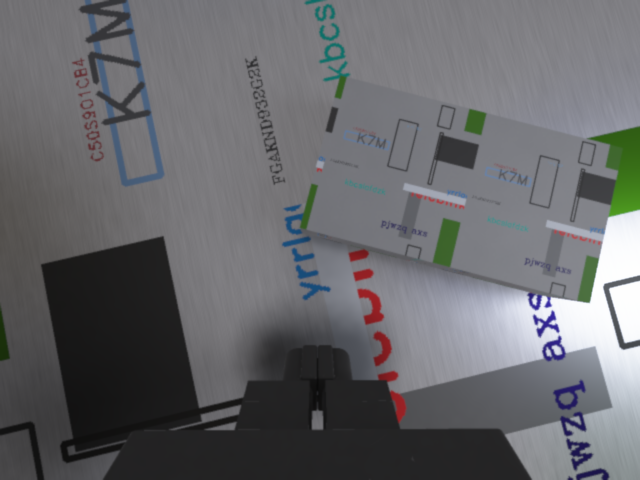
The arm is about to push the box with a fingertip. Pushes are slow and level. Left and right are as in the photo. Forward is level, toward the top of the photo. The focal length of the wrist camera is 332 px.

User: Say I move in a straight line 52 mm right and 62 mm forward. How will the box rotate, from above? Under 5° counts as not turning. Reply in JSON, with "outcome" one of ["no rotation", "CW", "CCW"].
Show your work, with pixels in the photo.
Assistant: The push goes from (317, 360) to (433, 219).
In the photo, it goes mostly up.
The center of mass is at (450, 193).
The push's line passes through the center of mass.
Pushing up, through the center of mass, slides it with almost no turn.
Answer: {"outcome": "no rotation"}
